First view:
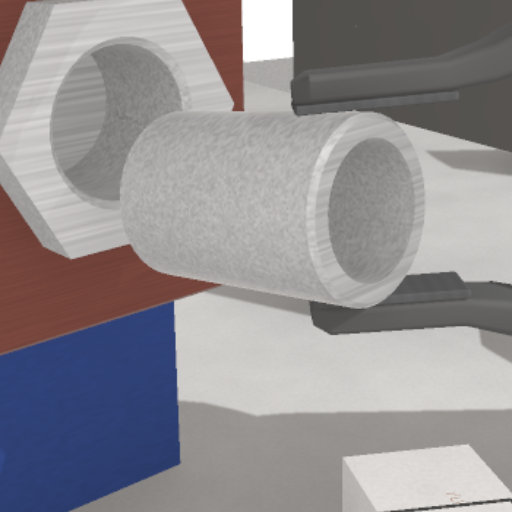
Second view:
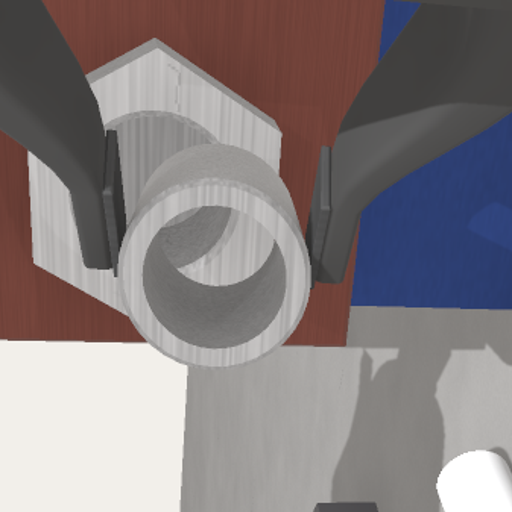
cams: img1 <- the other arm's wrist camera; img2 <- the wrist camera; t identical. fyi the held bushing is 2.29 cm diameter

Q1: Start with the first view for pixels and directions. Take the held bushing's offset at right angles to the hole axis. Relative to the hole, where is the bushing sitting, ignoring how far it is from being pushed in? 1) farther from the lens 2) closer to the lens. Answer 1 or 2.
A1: 1

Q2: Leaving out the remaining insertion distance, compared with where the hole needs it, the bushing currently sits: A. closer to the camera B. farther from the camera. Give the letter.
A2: B

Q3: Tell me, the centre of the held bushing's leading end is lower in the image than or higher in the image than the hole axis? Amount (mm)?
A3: 7 mm lower

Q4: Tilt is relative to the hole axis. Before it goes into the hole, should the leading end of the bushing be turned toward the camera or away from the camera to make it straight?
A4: away
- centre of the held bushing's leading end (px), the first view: (181, 193)
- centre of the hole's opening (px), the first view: (124, 124)
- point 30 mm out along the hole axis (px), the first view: (263, 156)
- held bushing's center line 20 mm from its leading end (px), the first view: (294, 203)
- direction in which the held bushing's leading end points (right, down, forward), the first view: [-0.65, -0.04, 0.76]
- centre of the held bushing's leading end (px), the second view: (216, 227)
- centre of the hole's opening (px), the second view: (155, 199)
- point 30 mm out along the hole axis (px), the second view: (166, 268)
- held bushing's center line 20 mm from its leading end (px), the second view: (215, 257)
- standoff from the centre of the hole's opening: 13 mm
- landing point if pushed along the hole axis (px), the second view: (209, 200)
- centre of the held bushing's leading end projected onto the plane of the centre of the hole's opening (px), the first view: (128, 176)

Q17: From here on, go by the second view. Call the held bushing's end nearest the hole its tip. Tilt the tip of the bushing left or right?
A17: Left

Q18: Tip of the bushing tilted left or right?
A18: Right
